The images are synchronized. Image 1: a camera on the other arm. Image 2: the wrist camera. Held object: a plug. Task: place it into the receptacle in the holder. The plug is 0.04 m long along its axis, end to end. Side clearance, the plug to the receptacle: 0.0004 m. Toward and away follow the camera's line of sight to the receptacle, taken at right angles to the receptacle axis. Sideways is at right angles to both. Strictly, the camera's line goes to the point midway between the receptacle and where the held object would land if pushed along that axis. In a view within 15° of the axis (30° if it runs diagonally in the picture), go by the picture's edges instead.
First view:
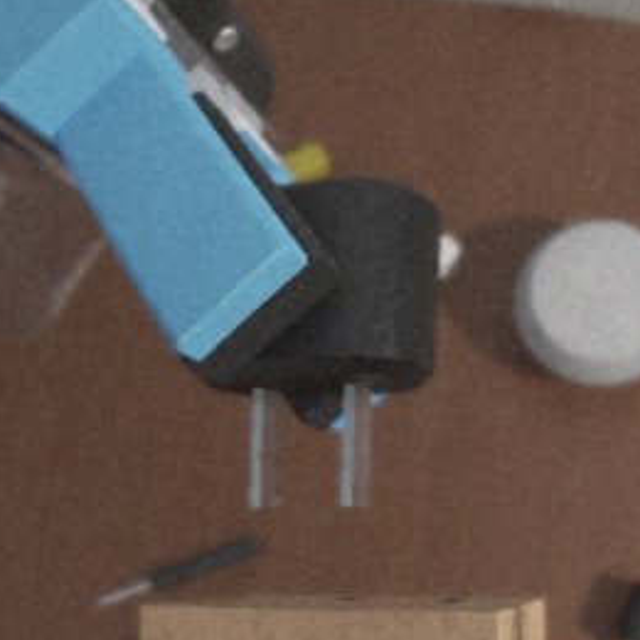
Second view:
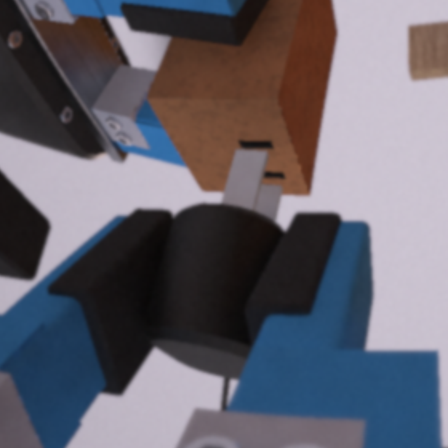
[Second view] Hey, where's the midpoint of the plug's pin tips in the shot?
(260, 168)
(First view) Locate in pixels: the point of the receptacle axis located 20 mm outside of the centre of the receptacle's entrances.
(402, 429)
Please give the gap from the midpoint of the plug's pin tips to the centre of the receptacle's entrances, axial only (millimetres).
11.0 mm
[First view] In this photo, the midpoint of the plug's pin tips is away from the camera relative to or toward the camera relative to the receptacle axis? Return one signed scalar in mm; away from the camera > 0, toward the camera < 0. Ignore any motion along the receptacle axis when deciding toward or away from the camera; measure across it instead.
9.8
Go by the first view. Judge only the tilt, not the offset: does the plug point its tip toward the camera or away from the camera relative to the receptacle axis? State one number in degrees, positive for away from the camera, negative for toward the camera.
2.5
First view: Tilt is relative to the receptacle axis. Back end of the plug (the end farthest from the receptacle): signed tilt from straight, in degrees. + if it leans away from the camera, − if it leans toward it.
-2.5°
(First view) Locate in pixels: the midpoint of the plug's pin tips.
(309, 509)
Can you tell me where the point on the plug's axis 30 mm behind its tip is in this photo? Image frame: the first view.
(320, 277)
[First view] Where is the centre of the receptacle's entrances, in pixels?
(399, 599)
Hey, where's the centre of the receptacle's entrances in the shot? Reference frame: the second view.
(262, 160)
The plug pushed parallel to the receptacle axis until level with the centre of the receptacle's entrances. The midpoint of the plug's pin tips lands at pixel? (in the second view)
(270, 124)
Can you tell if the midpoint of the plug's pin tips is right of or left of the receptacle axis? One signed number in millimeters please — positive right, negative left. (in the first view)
-11.2
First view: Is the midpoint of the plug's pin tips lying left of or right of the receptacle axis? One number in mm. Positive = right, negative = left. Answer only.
-11.2
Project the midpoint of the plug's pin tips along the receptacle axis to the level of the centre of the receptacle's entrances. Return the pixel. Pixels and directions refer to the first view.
(309, 596)
